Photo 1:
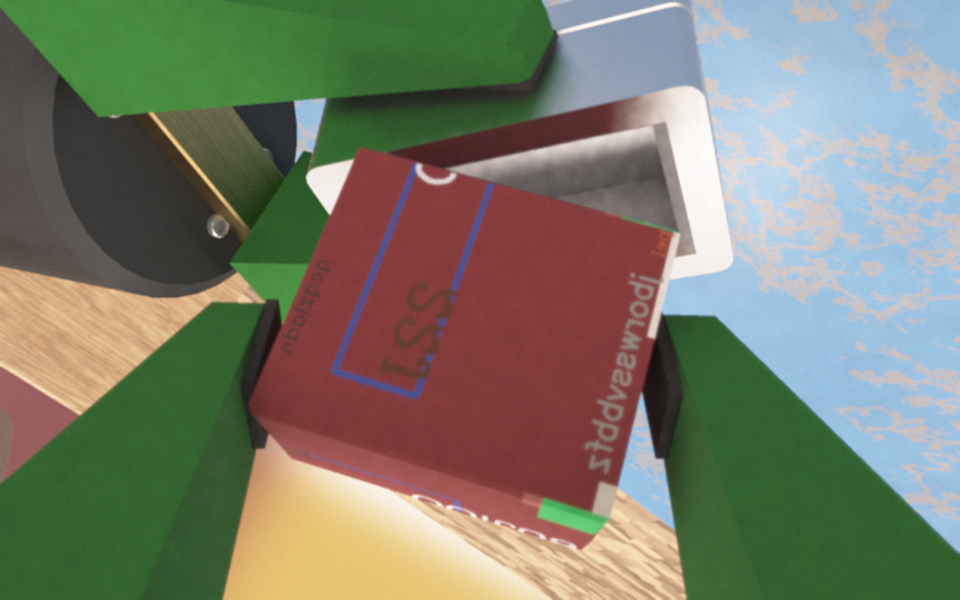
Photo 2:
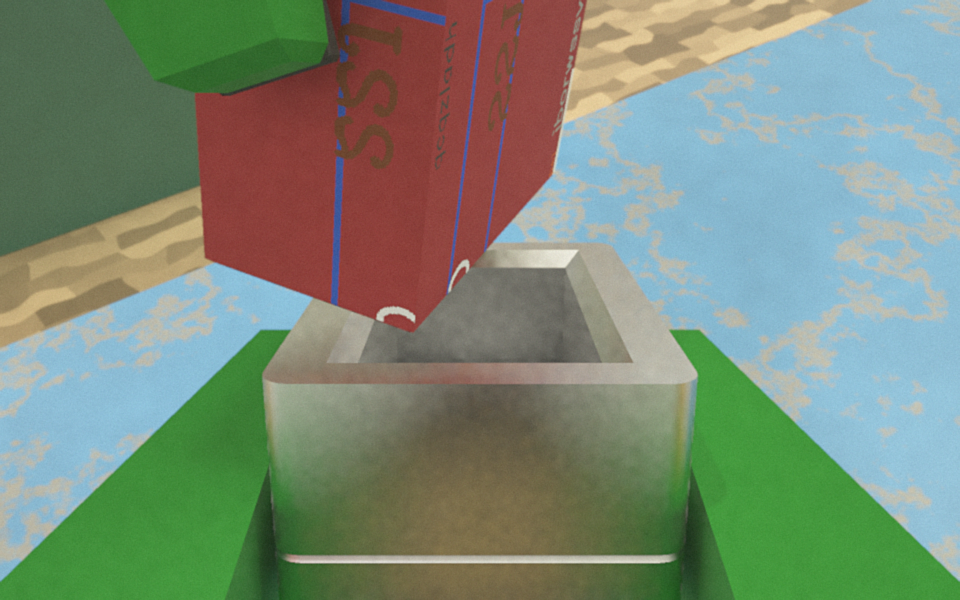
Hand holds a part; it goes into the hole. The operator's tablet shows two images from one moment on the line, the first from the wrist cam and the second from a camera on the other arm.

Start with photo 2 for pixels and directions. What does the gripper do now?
Tilt the part's back end 6 degrees to the left and 18 degrees away from the viewer, pivoting on its leading end. Turn it 22 degrees anticlockwise, as seen from its back end. Move the part 9 mm to the right and 1 mm toward the viewer. Then slide it straight in.
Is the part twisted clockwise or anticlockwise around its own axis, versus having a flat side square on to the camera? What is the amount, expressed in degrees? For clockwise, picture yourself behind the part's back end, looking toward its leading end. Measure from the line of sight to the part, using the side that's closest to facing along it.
Clockwise, 25 degrees
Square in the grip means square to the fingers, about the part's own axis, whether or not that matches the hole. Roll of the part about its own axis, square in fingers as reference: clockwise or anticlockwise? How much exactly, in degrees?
Anticlockwise, 2 degrees
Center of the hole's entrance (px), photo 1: x=527, y=222
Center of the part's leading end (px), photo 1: x=514, y=229
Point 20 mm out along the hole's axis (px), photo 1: x=523, y=335
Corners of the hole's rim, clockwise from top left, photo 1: x=366, y=195, x=653, y=136, x=681, y=248, x=427, y=290
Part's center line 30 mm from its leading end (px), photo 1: x=443, y=442
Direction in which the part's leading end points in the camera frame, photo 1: [0.30, -0.88, 0.38]
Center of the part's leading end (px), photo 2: x=402, y=214
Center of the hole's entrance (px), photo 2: x=480, y=294
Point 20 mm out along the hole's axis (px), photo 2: x=480, y=115
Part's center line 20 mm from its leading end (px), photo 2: x=417, y=37
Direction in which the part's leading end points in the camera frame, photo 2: [-0.12, 0.82, 0.55]
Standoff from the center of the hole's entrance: 9 mm
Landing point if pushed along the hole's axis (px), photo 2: x=404, y=291
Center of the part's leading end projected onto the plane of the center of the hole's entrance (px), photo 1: x=516, y=180
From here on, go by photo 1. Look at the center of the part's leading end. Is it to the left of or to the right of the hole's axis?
Left
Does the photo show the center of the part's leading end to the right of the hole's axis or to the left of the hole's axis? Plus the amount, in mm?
Left, 2 mm
